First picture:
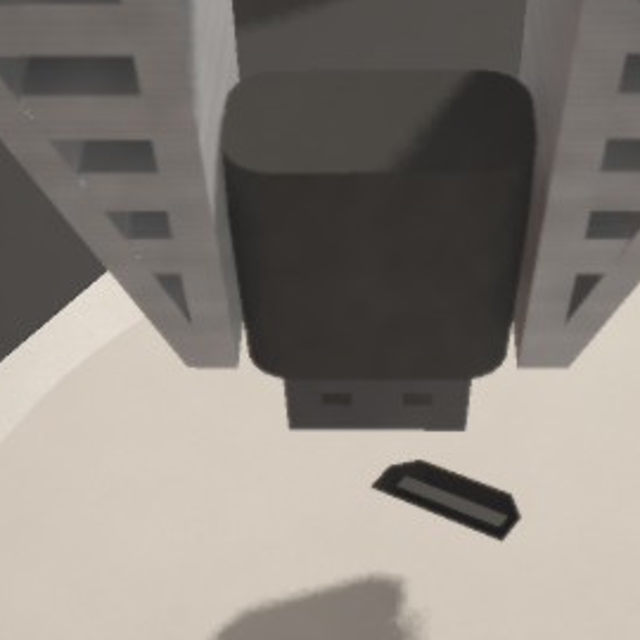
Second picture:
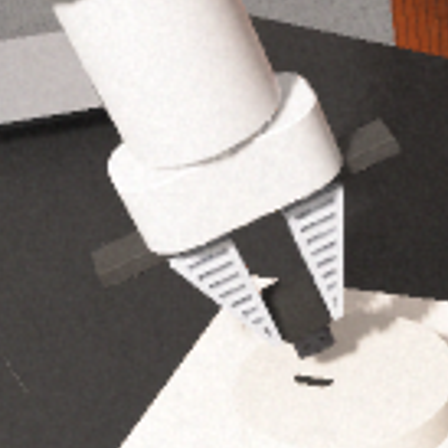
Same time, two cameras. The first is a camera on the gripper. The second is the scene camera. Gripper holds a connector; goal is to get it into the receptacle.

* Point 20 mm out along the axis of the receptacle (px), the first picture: (401, 315)
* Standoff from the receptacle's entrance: 11.8 mm
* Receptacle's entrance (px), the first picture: (449, 494)
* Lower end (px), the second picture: (317, 350)
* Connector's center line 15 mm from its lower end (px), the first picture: (377, 275)
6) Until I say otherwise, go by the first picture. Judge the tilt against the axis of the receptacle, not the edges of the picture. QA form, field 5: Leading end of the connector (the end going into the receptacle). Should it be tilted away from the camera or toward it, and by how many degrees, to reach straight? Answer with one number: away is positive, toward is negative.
-13°
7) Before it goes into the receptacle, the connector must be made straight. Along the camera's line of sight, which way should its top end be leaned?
Away from the camera
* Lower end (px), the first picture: (377, 409)
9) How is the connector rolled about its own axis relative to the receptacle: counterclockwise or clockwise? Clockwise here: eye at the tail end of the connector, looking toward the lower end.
Counterclockwise
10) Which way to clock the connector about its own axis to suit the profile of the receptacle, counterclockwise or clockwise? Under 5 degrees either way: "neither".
Clockwise
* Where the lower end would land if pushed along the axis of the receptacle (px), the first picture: (407, 507)
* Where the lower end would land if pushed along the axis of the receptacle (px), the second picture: (322, 377)
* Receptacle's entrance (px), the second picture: (312, 381)
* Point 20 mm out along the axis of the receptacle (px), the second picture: (304, 334)
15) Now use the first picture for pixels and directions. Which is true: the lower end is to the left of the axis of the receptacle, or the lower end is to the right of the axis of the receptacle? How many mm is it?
3.8 mm left
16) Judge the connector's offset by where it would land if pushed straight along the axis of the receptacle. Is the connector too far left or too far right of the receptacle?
left
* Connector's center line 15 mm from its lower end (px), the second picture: (300, 314)
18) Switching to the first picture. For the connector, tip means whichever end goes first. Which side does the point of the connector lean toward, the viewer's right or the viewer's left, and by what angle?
The viewer's left, 11°
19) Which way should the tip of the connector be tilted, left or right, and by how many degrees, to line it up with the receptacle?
Right, 11 degrees
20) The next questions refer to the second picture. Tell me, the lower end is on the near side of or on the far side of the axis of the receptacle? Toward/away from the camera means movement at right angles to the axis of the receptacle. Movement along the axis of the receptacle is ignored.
Far side
